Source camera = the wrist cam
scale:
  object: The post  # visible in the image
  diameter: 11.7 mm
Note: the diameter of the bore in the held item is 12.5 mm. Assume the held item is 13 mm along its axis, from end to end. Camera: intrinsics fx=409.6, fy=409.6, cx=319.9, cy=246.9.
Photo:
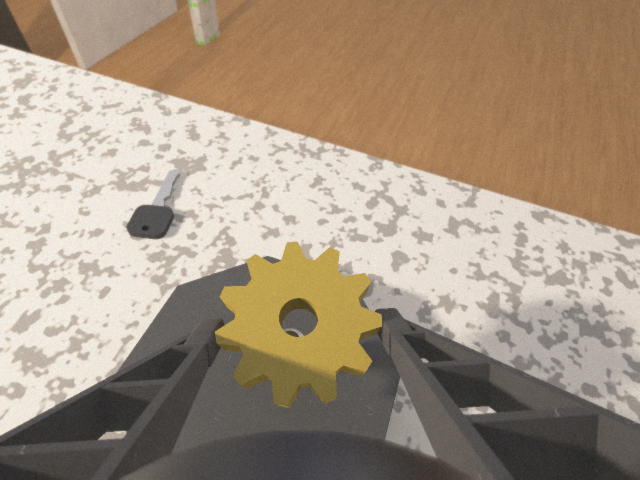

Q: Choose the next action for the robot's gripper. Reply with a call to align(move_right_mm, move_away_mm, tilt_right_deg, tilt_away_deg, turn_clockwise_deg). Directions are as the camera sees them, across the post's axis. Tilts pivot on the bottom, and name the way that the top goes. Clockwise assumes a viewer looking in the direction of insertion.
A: align(-3.8, -0.1, 2, 14, 0)
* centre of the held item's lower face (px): (300, 326)
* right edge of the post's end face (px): (300, 339)
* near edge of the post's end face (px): (289, 350)
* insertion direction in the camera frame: [-0.04, 0.62, 0.79]
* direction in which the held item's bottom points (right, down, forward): [-0.01, 0.40, 0.92]
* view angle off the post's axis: 25.4°
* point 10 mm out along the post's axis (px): (289, 327)
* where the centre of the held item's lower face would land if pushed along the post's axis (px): (299, 339)
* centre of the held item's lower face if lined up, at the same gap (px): (289, 327)
